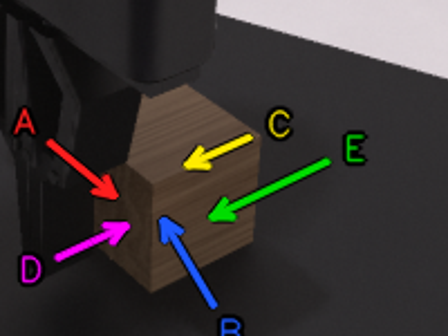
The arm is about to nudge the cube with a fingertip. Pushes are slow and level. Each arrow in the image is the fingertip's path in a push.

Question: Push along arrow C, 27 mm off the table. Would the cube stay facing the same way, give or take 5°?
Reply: Yes.
